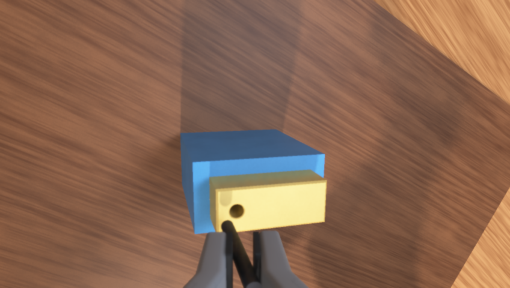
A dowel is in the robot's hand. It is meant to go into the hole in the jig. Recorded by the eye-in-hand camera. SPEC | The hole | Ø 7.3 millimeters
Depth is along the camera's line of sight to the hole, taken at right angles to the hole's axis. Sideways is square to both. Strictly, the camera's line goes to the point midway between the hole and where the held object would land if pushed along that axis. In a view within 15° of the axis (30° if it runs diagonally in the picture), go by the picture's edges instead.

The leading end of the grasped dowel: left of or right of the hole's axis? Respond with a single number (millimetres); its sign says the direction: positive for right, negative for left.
-7.3
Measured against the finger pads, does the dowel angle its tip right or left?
left
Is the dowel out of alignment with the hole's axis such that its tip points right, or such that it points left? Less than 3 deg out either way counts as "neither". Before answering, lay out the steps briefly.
Tip at [227, 225]
30 mm back along its center line: [240, 259]
If it were straight, that would be at [242, 257]
The difference has a component of 1.6 px left
At about 2.58 px/mm, that's 1.6 / 2.58 = 0.6 mm
Its back end leans asin(0.6 / 30) = 1° that way, so its tip points right
Answer: neither
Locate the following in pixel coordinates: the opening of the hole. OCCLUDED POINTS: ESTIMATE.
[236, 211]
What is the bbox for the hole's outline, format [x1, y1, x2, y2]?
[229, 204, 244, 218]
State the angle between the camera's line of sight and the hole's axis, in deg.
26
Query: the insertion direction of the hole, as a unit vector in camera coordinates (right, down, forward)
[-0.27, -0.20, 0.94]
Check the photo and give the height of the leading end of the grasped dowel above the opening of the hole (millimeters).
6.7
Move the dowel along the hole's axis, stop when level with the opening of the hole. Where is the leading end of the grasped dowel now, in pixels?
[224, 220]
